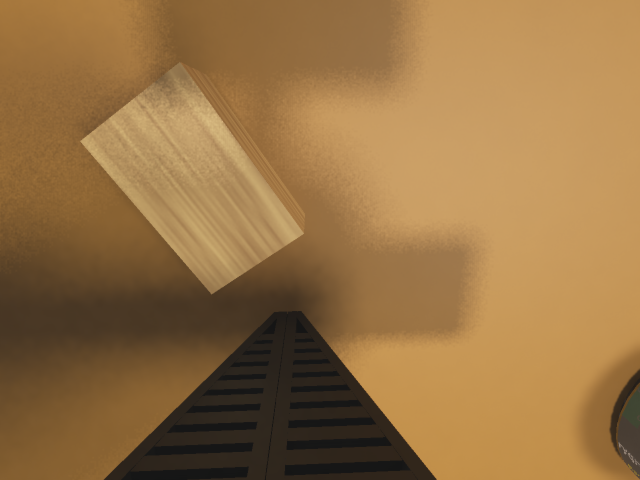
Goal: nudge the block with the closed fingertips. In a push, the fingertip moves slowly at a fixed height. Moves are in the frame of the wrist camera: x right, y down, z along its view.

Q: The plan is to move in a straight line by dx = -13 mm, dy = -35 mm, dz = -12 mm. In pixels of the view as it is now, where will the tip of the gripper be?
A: (247, 233)

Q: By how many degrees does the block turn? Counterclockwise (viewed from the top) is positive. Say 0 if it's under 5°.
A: 0
